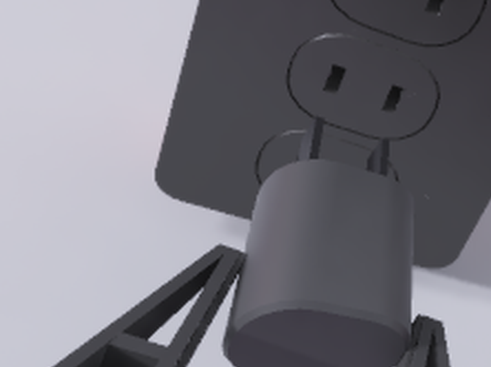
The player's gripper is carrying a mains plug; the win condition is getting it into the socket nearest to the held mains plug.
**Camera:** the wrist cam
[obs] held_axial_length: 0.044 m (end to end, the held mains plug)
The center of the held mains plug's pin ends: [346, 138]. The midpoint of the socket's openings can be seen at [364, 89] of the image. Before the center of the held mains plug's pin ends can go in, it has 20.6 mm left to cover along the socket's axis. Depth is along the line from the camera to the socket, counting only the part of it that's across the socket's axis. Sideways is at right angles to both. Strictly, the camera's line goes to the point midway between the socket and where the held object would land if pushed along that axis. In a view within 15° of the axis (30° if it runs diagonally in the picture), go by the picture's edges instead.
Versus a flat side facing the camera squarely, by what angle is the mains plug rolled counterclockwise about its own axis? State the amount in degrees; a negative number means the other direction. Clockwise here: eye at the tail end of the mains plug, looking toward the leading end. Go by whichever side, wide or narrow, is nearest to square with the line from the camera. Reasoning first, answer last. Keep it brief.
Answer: Across its leading end, its midline runs from [309, 126] to [382, 149]
Square to the camera, that would run from [306, 135] to [386, 140]
So it's rolled about 20° clockwise
So: -20
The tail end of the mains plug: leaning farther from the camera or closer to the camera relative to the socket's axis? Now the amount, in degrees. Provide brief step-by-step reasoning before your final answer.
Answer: If it were straight, the mains plug would be seen about 43° from end-on
It's seen about 44° from end-on
Its tail end leans 44 - 43 = 1° farther from the camera, so its leading end points closer to the camera
So: Farther, 1°
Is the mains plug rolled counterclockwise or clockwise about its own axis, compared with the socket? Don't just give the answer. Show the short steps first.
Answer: Across its leading end, its midline runs from [309, 126] to [382, 149]
Matched to the socket, that would run from [307, 130] to [384, 145]
So it's rolled about 9° clockwise
So: Clockwise
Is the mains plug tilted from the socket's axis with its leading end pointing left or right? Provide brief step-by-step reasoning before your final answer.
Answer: Leading end at [346, 138]
30 mm back along its center line: [329, 269]
If it were straight, that would be at [297, 262]
The difference has a component of 32.7 px right
At about 6.64 px/mm, that's 32.7 / 6.64 = 4.9 mm
Its tail end leans asin(4.9 / 30) = 9° that way, so its leading end points left
So: Left
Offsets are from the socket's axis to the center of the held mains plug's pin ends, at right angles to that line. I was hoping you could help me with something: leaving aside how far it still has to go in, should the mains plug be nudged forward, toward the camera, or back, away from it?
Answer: back
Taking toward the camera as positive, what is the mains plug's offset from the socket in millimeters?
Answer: 4.3 mm
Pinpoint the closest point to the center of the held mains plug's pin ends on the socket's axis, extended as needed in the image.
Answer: [339, 153]
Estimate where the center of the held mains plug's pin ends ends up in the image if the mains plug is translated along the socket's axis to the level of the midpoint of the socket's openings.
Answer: [371, 75]
